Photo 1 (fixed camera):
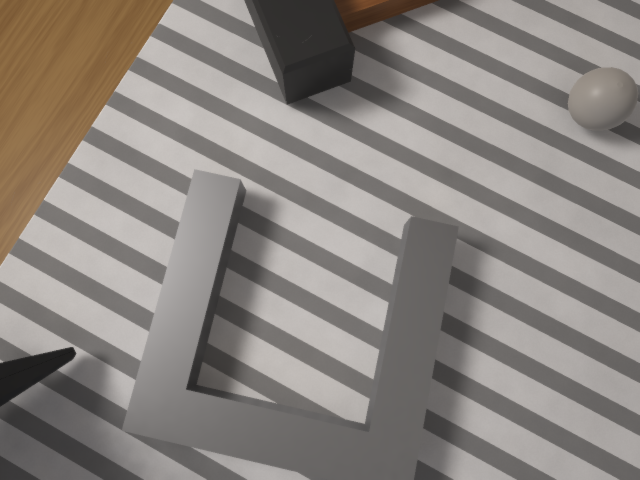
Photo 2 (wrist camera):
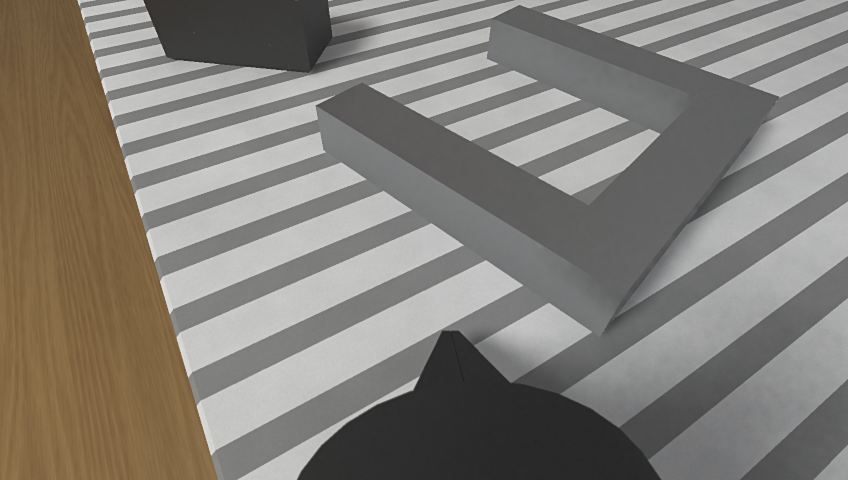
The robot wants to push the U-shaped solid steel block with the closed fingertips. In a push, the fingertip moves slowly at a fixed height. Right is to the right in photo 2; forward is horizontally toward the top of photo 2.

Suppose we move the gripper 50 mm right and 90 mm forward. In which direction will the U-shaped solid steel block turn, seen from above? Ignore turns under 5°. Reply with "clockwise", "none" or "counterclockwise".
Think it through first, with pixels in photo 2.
The push goes from (449, 347) to (551, 173).
In photo 2, it goes mostly up.
The center of mass is at (576, 137).
The push's line passes through the center of mass.
Pushing up, through the center of mass, slides it with almost no turn.
Answer: none

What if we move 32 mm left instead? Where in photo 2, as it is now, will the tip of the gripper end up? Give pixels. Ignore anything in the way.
(352, 346)

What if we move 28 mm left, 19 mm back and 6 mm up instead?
(358, 393)

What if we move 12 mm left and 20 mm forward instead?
(415, 297)

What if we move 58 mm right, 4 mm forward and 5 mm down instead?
(614, 346)
